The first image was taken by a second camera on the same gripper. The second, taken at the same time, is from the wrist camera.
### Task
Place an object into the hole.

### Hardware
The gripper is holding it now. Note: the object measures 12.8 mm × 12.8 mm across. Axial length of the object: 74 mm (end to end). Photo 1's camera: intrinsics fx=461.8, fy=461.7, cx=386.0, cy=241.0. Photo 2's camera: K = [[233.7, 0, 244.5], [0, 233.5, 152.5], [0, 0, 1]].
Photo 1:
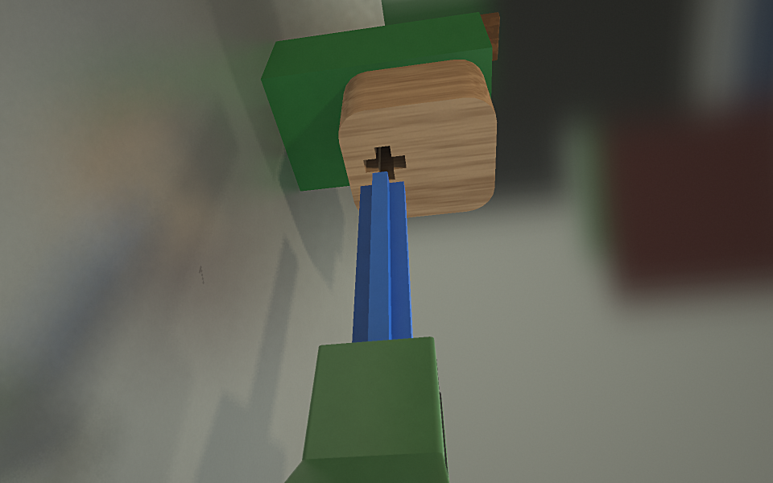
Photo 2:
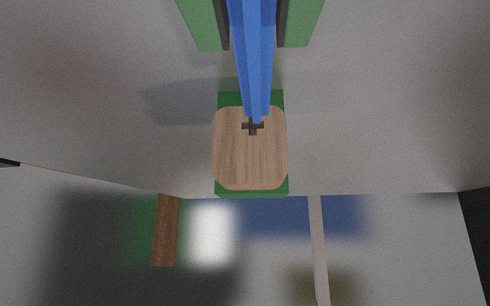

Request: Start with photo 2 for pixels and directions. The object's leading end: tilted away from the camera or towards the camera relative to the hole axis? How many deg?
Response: 0°
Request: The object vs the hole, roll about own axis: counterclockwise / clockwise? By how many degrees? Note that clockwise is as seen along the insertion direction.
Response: 0°
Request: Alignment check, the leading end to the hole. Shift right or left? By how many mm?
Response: Left, 3 mm
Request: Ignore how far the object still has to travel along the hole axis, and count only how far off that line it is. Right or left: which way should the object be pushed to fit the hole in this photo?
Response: It should be pushed to the left.
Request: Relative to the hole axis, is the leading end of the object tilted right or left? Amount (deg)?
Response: 0°
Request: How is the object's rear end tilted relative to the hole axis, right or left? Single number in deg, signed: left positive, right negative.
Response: 0
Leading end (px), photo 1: (383, 187)
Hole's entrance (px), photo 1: (384, 164)
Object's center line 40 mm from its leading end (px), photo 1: (383, 295)
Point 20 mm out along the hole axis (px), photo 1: (384, 204)
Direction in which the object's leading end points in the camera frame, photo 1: [0.00, -0.72, 0.70]
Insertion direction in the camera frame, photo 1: [0.00, -0.72, 0.70]
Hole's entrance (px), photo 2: (252, 125)
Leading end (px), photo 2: (256, 113)
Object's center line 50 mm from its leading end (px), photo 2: (253, 46)
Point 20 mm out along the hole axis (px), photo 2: (251, 109)
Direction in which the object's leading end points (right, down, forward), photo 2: [0.07, 0.28, 0.96]
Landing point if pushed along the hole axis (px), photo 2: (257, 124)
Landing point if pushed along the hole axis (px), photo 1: (383, 157)
